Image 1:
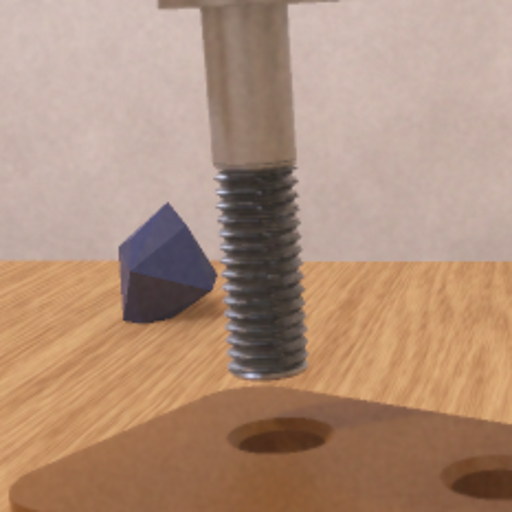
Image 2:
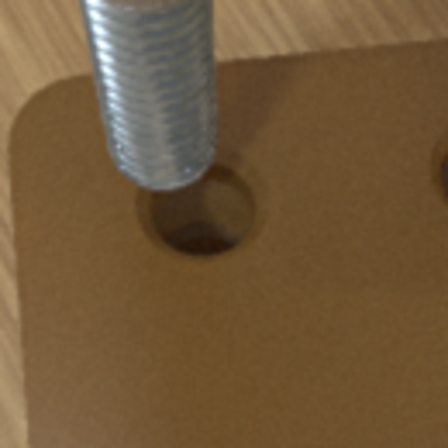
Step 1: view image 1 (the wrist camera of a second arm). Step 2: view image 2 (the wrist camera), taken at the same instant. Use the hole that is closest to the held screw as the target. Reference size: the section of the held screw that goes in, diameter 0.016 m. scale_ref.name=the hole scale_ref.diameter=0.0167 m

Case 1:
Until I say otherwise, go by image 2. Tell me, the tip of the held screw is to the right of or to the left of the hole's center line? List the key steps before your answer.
Tip at [163, 144], hole at [202, 202]
Gap along the axis ≈ 11.2 mm
Pushed straight in, it lands at [167, 183]
Its miss has a component of 33.7 px left
Scale that way ≈ 6.49 px/mm
Offset = 33.7 / 6.49 = 5.2 mm
Answer: left
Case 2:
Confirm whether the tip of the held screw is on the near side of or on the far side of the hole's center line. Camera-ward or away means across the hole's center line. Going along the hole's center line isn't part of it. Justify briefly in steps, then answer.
Image 2: tip at [163, 144], hole at [202, 202]
Image 1: tip at [269, 370], hole at [281, 434]
Let g be the gap along the axis, d the offset away from image 2's camera, and s the offset to the right in image 2
s ≈ -5.2 mm
In image 2 it looks 8.4 mm out along the axis: 0.48 g + 0.88 d + 0.03 s = 8.4
In image 1 it looks 12.6 mm out along the axis: 0.94 g + 0.26 d - 0.22 s = 12.6
Solving: g = 11.2 mm, d = 3.6 mm
Answer: far side
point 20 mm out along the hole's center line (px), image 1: [275, 333]
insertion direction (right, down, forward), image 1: [0.04, 0.96, 0.27]
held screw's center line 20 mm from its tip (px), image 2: [153, 61]
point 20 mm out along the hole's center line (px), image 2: [199, 130]
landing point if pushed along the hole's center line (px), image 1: [272, 424]
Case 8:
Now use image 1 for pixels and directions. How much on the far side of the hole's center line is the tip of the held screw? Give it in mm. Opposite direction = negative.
+6.1
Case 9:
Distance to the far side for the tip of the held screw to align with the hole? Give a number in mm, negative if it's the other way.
-6.1
